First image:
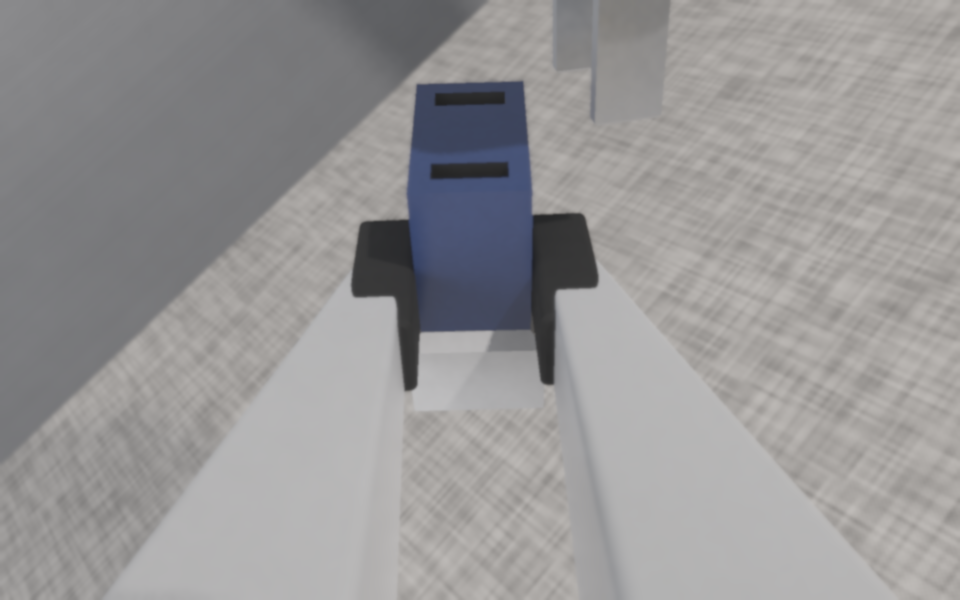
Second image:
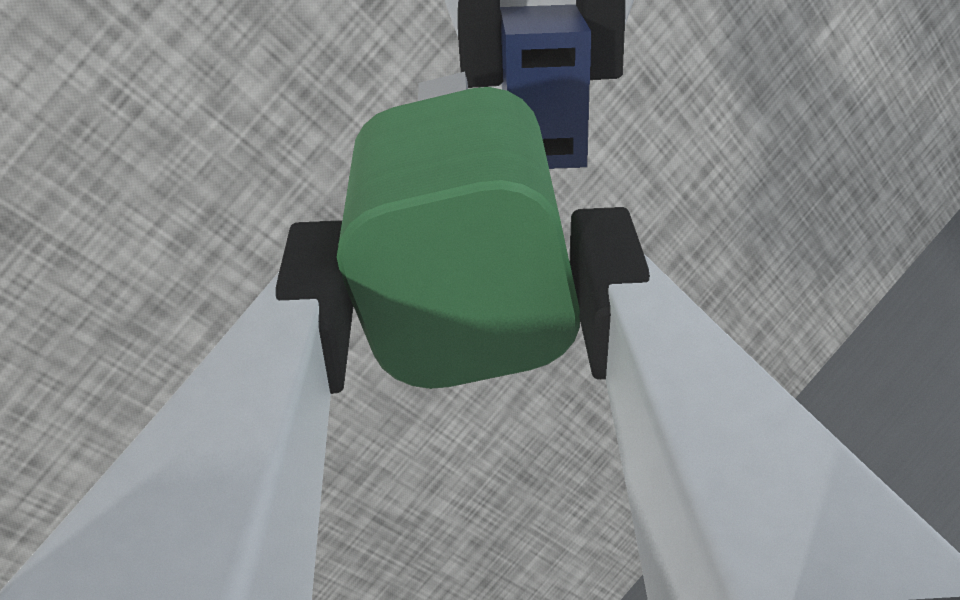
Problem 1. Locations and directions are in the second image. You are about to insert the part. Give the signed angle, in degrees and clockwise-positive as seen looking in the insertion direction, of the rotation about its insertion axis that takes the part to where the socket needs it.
+12°
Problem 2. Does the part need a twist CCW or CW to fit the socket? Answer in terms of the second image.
It needs a 12° twist CW.
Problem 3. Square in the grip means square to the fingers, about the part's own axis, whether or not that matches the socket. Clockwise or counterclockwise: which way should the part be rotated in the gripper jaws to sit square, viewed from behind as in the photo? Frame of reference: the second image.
Clockwise
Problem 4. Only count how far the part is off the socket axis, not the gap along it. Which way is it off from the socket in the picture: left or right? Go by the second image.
Left
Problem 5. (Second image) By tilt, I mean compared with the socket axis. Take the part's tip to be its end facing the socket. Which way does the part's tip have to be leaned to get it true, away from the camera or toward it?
Away
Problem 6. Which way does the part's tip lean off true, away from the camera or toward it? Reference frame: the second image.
Toward
